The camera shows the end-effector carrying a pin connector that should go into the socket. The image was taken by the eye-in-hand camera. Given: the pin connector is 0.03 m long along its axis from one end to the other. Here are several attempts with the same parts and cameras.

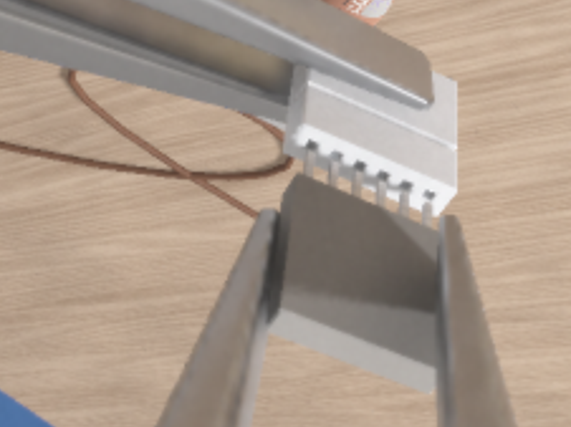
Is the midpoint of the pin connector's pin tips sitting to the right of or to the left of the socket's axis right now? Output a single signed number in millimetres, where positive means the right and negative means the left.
0.0
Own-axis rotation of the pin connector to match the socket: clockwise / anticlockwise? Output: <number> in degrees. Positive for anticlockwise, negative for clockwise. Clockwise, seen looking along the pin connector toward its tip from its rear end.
0
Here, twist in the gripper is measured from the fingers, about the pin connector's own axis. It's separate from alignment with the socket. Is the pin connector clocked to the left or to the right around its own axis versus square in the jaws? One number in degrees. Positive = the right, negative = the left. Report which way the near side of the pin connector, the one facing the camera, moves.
28
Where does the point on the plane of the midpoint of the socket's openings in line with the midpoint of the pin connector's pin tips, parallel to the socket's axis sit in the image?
[370, 170]

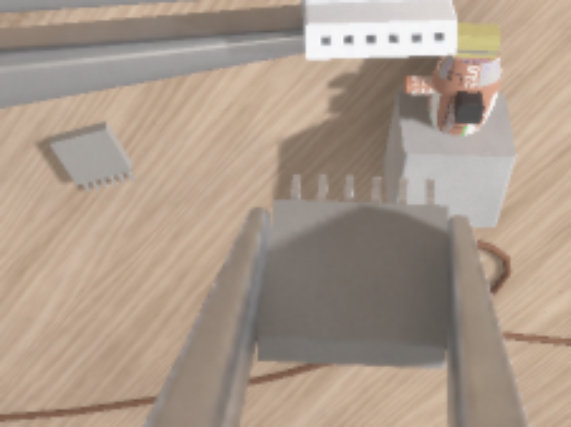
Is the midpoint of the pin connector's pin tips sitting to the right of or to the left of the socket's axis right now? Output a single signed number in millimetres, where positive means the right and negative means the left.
-5.8
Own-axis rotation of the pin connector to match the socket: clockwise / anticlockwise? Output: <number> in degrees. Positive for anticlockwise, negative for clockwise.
0
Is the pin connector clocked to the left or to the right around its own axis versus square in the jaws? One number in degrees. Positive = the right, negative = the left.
0
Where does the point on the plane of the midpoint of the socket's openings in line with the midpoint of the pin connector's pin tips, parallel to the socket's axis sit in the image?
[344, 44]

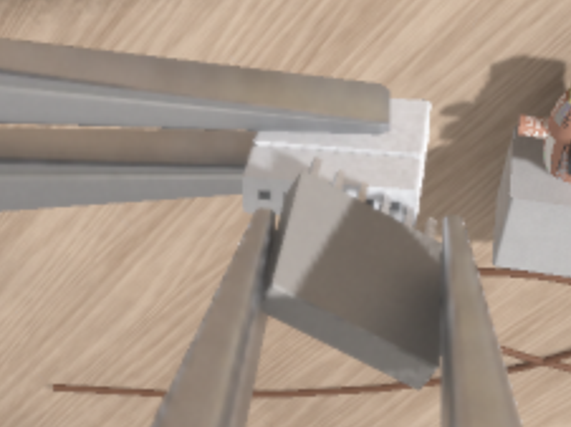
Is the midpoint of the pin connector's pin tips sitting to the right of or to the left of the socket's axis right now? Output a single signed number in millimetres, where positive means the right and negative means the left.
5.6
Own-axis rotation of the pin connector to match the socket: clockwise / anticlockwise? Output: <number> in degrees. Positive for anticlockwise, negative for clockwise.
28
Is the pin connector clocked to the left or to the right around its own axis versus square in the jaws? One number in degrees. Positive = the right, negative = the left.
29
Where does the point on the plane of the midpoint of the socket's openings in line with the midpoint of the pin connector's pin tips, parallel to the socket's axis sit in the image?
[374, 190]

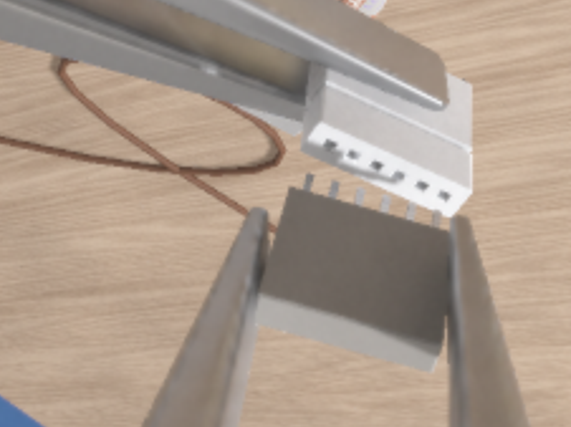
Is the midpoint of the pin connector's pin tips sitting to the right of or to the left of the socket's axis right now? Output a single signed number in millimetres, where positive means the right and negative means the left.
-1.6
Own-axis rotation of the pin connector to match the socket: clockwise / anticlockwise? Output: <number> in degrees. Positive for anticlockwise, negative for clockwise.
-15
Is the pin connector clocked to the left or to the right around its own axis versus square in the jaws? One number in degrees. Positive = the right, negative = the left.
14
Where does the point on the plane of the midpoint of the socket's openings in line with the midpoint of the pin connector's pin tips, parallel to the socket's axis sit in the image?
[374, 178]
